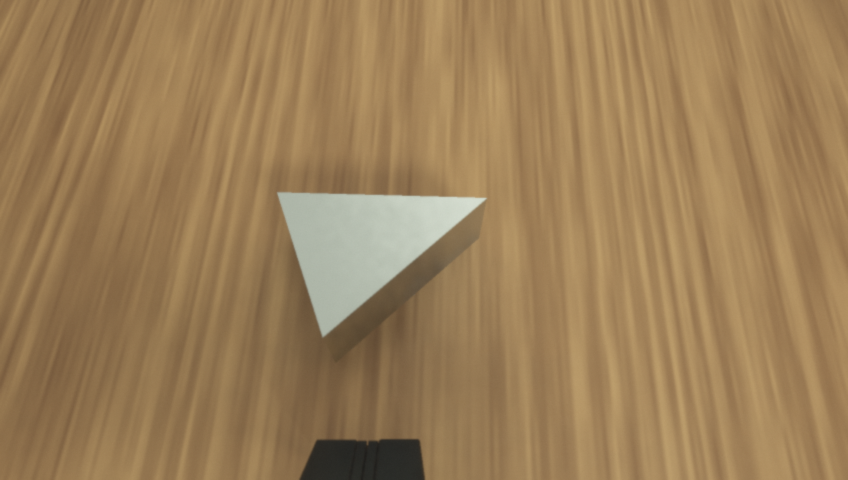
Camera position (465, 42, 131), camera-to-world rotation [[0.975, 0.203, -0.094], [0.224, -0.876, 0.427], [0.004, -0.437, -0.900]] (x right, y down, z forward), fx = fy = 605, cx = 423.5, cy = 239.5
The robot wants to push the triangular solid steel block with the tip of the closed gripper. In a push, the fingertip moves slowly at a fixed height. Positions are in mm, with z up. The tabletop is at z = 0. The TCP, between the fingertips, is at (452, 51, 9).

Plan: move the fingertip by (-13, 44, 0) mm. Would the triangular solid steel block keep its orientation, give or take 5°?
No

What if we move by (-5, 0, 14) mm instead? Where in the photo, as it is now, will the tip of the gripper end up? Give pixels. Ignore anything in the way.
(332, 449)
